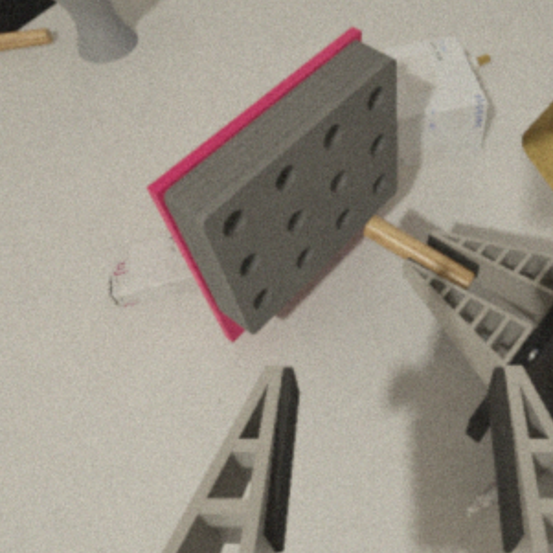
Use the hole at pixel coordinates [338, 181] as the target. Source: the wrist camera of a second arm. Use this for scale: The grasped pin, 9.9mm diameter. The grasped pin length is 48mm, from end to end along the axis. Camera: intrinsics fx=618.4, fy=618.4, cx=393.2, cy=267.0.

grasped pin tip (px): (368, 224)
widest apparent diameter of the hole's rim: 26 px
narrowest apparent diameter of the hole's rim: 12 px
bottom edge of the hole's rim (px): (332, 192)
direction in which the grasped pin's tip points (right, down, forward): [-0.85, -0.51, 0.08]
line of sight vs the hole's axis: 62 deg
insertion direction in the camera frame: [-0.79, -0.51, 0.34]
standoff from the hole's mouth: 15 mm
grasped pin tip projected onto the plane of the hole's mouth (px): (340, 206)
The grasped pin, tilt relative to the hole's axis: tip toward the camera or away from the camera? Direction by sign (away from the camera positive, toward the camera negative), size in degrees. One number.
-15
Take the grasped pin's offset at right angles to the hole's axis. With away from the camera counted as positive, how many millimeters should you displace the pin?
-13 mm
